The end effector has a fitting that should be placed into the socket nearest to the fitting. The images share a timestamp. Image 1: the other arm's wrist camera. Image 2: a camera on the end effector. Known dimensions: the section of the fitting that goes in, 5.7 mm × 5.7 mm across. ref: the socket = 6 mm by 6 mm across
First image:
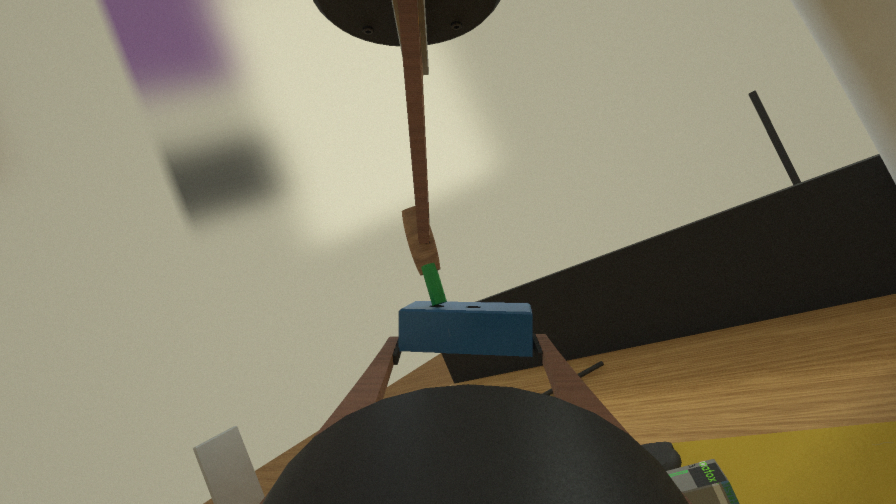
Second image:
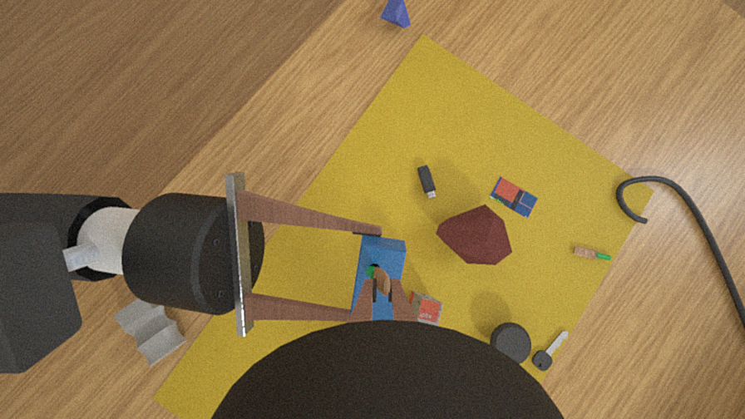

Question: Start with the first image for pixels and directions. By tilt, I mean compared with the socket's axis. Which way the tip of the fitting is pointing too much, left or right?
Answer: It points too much to the right.

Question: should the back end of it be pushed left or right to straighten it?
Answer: right

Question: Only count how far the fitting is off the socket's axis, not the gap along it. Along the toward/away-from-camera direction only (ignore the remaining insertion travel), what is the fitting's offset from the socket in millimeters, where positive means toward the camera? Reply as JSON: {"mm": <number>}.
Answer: {"mm": 1.9}

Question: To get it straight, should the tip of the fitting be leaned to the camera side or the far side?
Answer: Lean it 13° to the far side.

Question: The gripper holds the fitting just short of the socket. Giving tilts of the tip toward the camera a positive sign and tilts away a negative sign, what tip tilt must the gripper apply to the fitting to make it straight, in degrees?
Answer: -13°

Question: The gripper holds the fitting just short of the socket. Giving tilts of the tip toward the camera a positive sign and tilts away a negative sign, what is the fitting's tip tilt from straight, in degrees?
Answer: +13°

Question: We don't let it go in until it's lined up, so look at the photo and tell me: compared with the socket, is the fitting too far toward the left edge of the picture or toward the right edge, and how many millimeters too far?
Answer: Toward the right edge, 1.1 mm
